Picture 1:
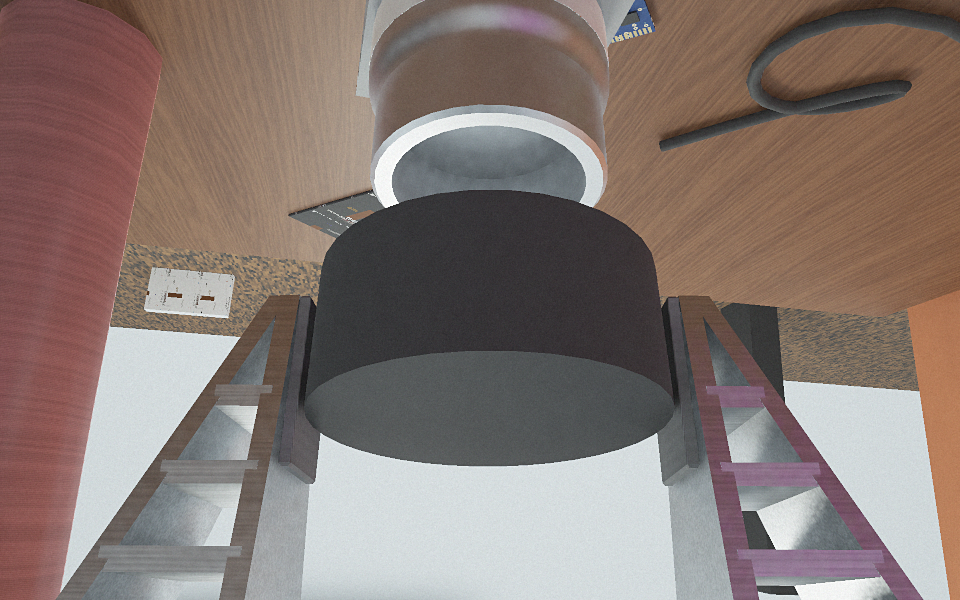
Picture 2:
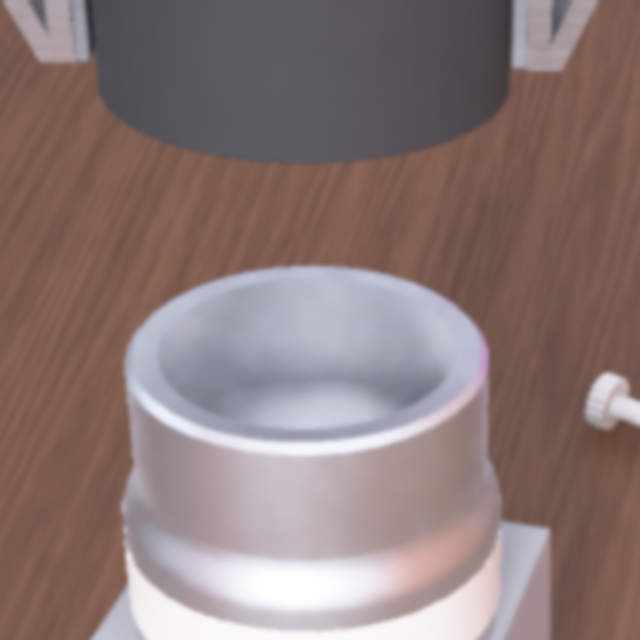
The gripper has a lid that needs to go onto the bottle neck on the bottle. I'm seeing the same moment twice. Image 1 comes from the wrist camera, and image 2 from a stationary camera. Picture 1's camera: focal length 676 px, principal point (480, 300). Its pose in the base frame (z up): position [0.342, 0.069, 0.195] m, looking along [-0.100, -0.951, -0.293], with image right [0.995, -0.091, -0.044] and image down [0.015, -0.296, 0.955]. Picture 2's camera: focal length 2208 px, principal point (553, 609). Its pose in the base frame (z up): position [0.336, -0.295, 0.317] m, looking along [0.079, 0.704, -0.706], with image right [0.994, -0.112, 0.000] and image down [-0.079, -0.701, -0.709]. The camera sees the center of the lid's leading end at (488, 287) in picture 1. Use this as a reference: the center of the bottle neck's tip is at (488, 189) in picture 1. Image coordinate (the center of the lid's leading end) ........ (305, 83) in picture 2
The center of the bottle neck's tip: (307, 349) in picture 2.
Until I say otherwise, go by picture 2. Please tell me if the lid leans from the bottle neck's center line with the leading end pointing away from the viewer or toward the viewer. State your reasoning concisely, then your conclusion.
Leading end at (305, 83)
10 mm back along its center line: (303, 8)
If it were straight, that would be at (303, 10)
The difference has a component of 1.3 px away from the viewer
At about 2.97 px/mm, that's 1.3 / 2.97 = 0.4 mm
Its back end leans asin(0.4 / 10) = 2° that way, so its leading end points toward the viewer
Final answer: toward

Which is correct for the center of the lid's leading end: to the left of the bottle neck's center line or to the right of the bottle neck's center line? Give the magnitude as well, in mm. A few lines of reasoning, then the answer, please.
Leading end at (305, 83), bottle neck at (307, 349)
Gap along the axis ≈ 30.8 mm
Pushed straight on, it lands at (313, 290)
Its miss has a component of 7.7 px to the right
Scale that way ≈ 7.31 px/mm
Offset = 7.7 / 7.31 = 1.1 mm
Final answer: 1.1 mm right

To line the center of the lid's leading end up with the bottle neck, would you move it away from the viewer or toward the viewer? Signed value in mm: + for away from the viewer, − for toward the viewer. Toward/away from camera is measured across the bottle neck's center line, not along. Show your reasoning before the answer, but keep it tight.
Picture 2: leading end at (305, 83), bottle neck at (307, 349)
Picture 1: leading end at (488, 287), bottle neck at (488, 189)
Let g be the gap along the axis, d the offset away from picture 2's camera, and s the offset to the right in picture 2
s ≈ 1.0 mm
In picture 2 it looks 34.8 mm out along the axis: 0.87 g + 0.5 d = 34.8
In picture 1 it looks 16.1 mm out along the axis: 0.82 g - 0.56 d - 0.04 s = 16.1
Solving: g = 30.7 mm, d = 16.2 mm
Final answer: -16.2
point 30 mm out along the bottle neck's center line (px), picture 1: (488, 322)
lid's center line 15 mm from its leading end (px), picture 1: (488, 372)
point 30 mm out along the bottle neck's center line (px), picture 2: (299, 142)
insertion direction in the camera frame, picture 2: [-0.03, 0.80, 0.60]
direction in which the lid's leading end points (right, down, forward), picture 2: [-0.04, 0.83, 0.56]
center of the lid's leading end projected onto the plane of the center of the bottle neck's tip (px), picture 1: (488, 138)
